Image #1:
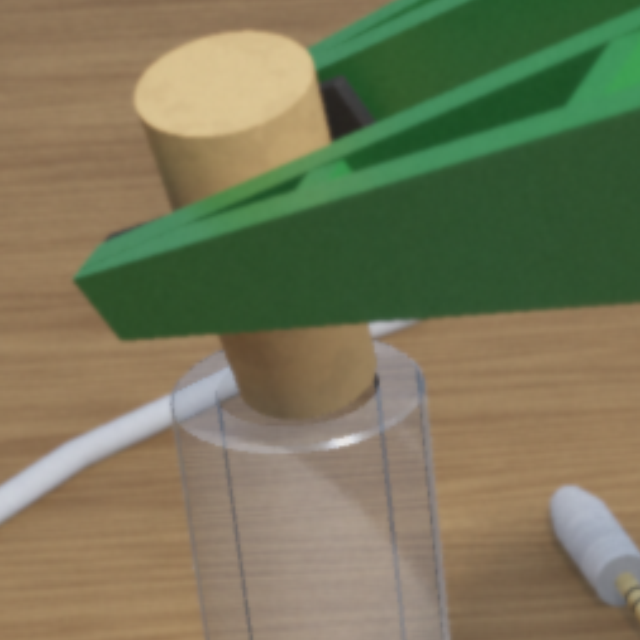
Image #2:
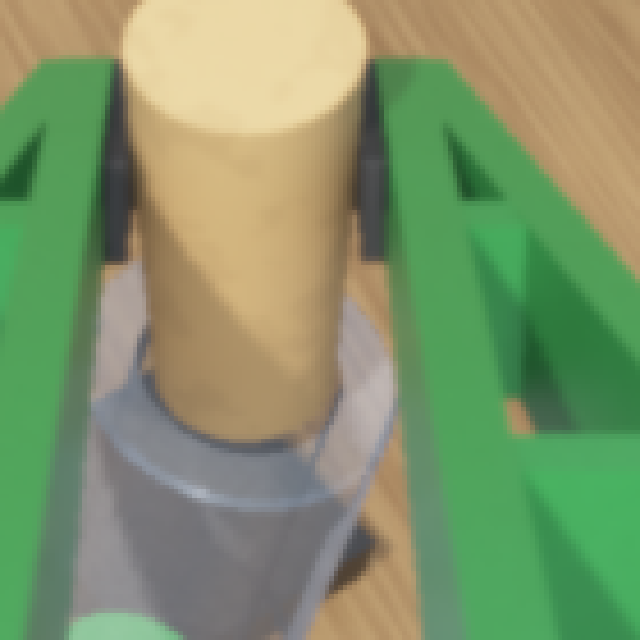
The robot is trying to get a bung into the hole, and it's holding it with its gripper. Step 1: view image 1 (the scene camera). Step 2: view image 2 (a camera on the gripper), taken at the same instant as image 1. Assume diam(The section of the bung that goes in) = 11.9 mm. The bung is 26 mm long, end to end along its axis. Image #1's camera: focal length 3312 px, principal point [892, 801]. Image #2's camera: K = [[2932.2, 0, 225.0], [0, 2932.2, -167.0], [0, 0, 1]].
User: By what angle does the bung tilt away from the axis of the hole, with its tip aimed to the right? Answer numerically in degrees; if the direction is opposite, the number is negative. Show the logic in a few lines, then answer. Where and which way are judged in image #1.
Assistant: Tip at [307, 374]
20 mm back along its center line: [245, 156]
If it were straight, that would be at [278, 127]
The difference has a component of 36.4 px to the left
At about 14.16 px/mm, that's 36.4 / 14.16 = 2.6 mm
Its top leans asin(2.6 / 20) = 7° that way, so its tip points to the right
Answer: 7
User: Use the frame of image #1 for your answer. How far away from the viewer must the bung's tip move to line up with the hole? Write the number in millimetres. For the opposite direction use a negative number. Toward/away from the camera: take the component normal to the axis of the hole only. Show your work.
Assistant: Image #1: tip at [307, 374], hole at [297, 387]
Image #2: tip at [244, 367], hole at [240, 366]
Let g be the gap along the axis, d the offset away from image #1's camera, and s the offset to the right in image #1
s ≈ 0.9 mm
In image #1 it looks 0.9 mm out along the axis: 0.89 g + 0.46 d = 0.9
In image #2 it looks 0.3 mm across the axis (right is positive): 0.68 d + 0.73 s = 0.3
Solving: g = 1.3 mm, d = -0.5 mm
Answer: 0.5
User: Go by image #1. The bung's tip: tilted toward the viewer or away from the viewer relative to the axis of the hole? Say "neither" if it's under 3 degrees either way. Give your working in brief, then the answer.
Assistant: If it were straight, the bung would be seen about 63° from end-on
It's seen about 53° from end-on
Its top leans 63 - 53 = 10° toward the viewer, so its tip points away from the viewer
Answer: away
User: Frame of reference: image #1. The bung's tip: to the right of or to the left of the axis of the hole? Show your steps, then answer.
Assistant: Tip at [307, 374], hole at [297, 387]
Gap along the axis ≈ 1.3 mm
Pushed straight in, it lands at [309, 389]
Its miss has a component of 11.5 px to the right
Scale that way ≈ 13.36 px/mm
Offset = 11.5 / 13.36 = 0.9 mm
Answer: right
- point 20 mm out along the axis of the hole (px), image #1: [268, 142]
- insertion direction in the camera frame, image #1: [0.00, 0.82, 0.58]
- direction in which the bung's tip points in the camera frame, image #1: [0.10, 0.68, 0.72]
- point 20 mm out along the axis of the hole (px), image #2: [320, 140]
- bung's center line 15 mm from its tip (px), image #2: [244, 191]
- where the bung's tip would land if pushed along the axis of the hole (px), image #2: [240, 380]
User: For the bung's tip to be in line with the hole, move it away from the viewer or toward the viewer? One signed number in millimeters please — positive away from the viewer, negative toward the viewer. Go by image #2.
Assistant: 1.0
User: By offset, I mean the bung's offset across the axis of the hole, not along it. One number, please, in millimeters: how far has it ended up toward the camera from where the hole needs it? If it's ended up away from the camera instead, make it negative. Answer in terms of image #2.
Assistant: +1.0 mm
